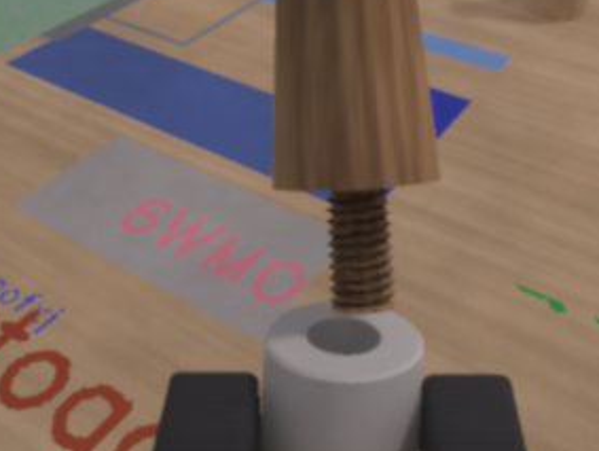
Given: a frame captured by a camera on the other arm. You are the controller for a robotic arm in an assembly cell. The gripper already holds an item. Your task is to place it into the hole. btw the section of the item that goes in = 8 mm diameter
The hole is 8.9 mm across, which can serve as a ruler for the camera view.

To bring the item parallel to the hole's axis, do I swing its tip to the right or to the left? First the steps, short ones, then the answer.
Tip at [363, 307]
30 mm back along its center line: [349, 52]
If it were straight, that would be at [375, 54]
The difference has a component of 26.4 px to the left
At about 8.28 px/mm, that's 26.4 / 8.28 = 3.2 mm
Its rear end leans asin(3.2 / 30) = 6° that way, so its tip points to the right
Final answer: Left

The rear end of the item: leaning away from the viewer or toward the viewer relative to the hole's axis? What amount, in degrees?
Away, 14 deg

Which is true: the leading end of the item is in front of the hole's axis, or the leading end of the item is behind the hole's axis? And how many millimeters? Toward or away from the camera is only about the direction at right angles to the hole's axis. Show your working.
Tip at [363, 307], hole at [343, 335]
Gap along the axis ≈ 3.1 mm
Pushed straight in, it lands at [362, 333]
Its miss has a component of 3.7 px away from the viewer
Scale that way ≈ 4.17 px/mm
Offset = 3.7 / 4.17 = 0.9 mm
Final answer: Behind, 0.9 mm

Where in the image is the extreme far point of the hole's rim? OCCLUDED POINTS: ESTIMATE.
[345, 317]

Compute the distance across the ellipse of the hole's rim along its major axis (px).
76 px

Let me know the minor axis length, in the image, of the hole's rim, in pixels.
37 px

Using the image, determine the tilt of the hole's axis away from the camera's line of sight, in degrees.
63 deg
